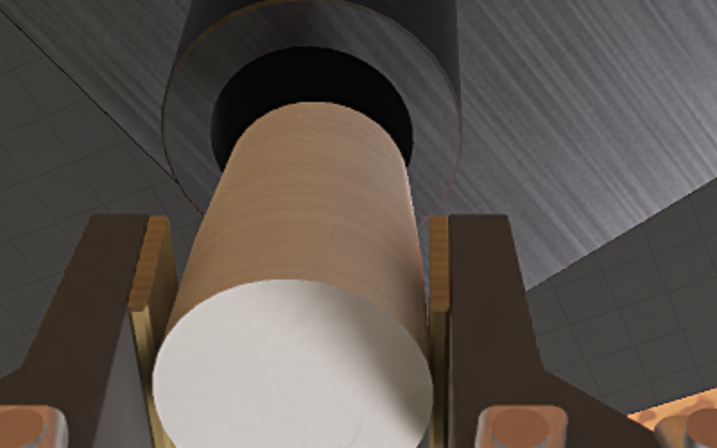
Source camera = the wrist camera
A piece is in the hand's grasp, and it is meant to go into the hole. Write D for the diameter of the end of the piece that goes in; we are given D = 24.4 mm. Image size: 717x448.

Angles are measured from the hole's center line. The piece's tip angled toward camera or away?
away
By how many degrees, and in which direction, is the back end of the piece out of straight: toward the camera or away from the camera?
3°, toward the camera
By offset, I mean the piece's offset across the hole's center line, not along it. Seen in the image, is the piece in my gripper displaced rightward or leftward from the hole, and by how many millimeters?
Rightward, 1.3 mm
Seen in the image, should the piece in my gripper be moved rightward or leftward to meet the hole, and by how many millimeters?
Leftward, 1.3 mm
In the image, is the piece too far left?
No
